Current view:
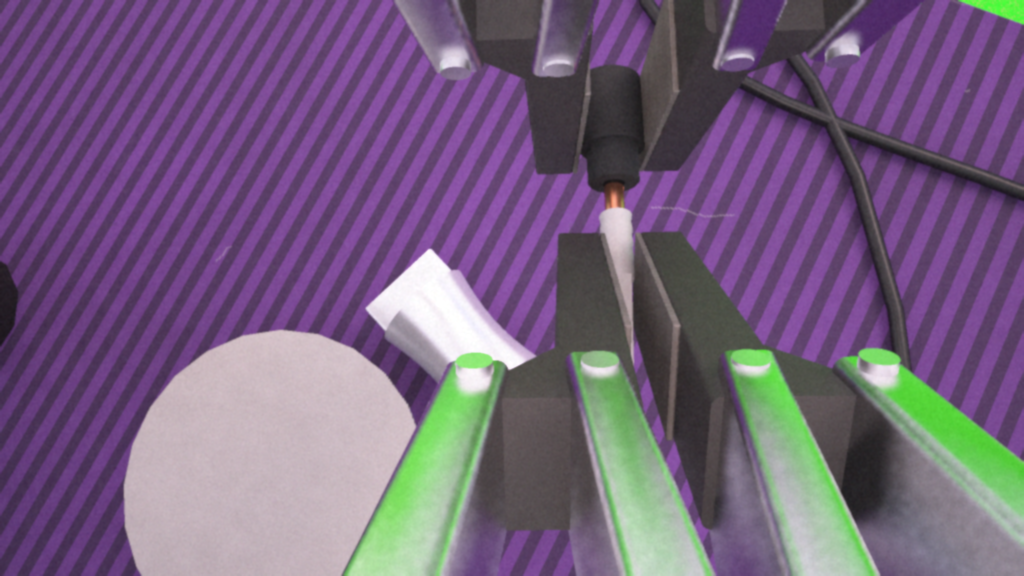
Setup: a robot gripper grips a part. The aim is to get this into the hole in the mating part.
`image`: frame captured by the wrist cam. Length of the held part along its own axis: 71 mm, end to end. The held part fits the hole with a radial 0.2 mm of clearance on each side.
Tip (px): [613, 187]
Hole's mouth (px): [613, 183]
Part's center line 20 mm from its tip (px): [618, 275]
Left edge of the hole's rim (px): [602, 184]
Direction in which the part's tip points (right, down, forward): [0.00, -0.93, 0.38]
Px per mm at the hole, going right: 4.8
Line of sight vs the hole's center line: 67 degrees
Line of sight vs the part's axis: 61 degrees
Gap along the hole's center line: 0.9 mm
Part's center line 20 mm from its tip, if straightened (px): [618, 279]
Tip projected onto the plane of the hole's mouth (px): [613, 183]
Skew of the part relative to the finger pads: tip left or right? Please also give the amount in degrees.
0 degrees
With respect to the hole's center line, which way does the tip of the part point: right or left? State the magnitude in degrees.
0 degrees
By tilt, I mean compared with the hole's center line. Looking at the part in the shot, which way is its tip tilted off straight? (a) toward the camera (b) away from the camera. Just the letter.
b
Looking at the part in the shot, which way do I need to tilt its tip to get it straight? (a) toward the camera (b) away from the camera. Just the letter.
a
